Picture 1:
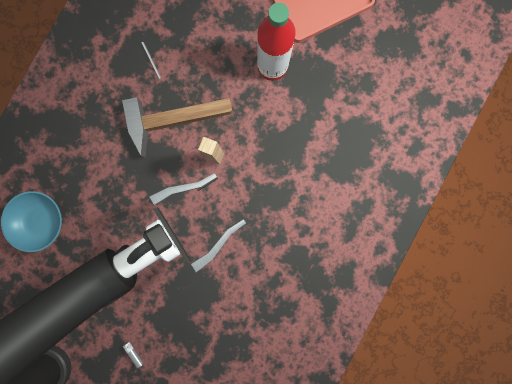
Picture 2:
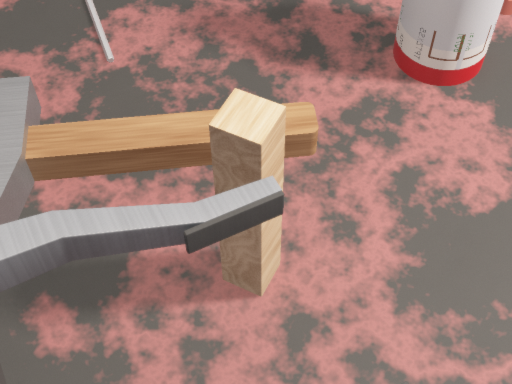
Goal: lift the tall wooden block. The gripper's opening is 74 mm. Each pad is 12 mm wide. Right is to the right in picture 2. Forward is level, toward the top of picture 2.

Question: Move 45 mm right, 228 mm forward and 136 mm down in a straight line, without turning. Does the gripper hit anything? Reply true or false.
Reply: true
